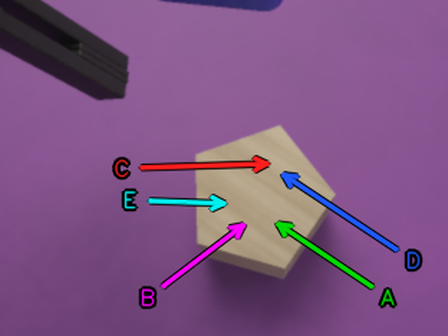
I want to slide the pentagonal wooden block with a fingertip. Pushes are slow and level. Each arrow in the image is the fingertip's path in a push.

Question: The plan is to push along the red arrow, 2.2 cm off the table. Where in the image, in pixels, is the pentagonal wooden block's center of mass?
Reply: [259, 205]

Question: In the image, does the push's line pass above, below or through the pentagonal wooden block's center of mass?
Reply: Above it

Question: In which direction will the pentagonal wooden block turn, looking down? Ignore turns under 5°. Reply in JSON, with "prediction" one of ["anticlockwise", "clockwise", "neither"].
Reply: {"prediction": "clockwise"}
